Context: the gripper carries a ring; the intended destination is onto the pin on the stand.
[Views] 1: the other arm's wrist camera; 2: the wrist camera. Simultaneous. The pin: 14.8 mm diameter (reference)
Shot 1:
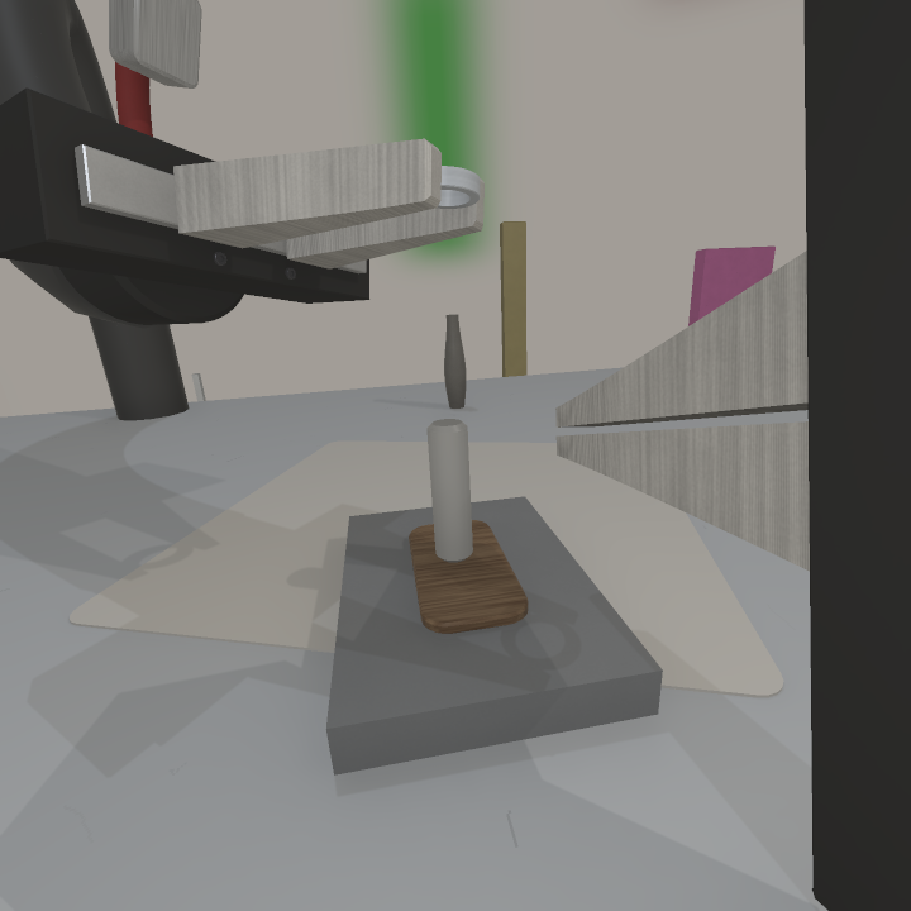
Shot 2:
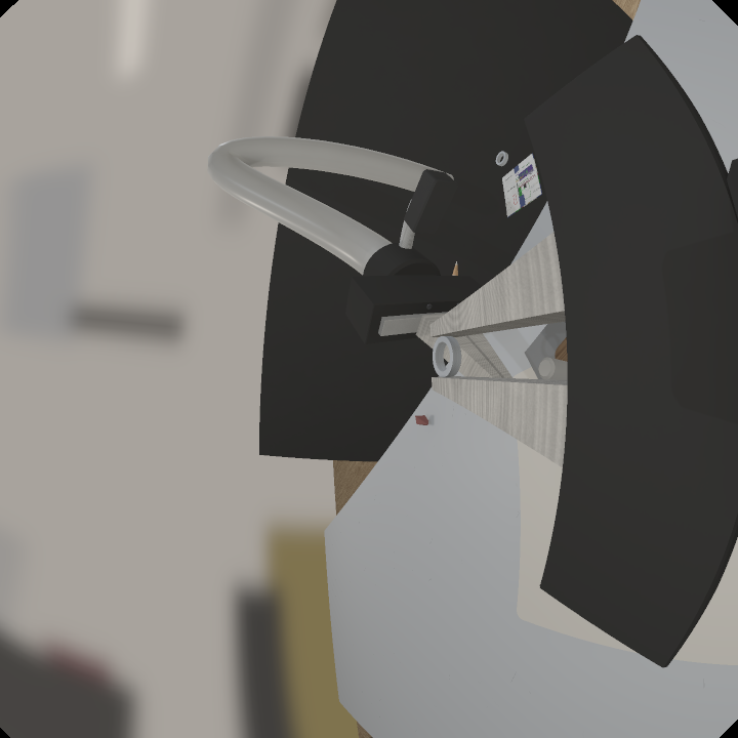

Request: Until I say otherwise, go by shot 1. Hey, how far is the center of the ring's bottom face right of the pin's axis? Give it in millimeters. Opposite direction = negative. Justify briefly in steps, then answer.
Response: Leading end at (445, 198), pin at (446, 422)
Gap along the axis ≈ 72.5 mm
Pushed straight on, it lands at (456, 421)
Its miss has a component of 10.0 px right
Scale that way ≈ 2.76 px/mm
Offset = 10.0 / 2.76 = 3.6 mm
Final answer: 3.6
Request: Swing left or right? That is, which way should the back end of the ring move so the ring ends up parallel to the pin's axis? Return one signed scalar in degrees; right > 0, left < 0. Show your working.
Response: Leading end at (445, 198)
10 mm back along its center line: (446, 163)
If it were straight, that would be at (443, 162)
The difference has a component of 2.4 px right
At about 3.22 px/mm, that's 2.4 / 3.22 = 0.7 mm
Its back end leans asin(0.7 / 10) = 4° that way, so its leading end points left
Final answer: -4
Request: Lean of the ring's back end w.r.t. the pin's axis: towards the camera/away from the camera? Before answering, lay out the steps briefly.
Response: Leading end at (445, 198)
10 mm back along its center line: (446, 163)
If it were straight, that would be at (443, 162)
The difference has a component of 1.1 px away from the camera
At about 0.88 px/mm, that's 1.1 / 0.88 = 1.2 mm
Its back end leans asin(1.2 / 10) = 7° that way, so its leading end points towards the camera
Final answer: Away
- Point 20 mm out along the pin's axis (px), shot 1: (443, 366)
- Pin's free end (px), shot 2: (544, 368)
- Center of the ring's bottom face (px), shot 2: (450, 356)
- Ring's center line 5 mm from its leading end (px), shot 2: (442, 356)
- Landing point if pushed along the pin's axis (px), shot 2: (541, 372)
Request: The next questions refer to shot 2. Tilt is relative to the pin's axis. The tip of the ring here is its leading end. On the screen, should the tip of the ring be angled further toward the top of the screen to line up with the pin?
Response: No
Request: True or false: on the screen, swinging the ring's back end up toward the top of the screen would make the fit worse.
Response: False
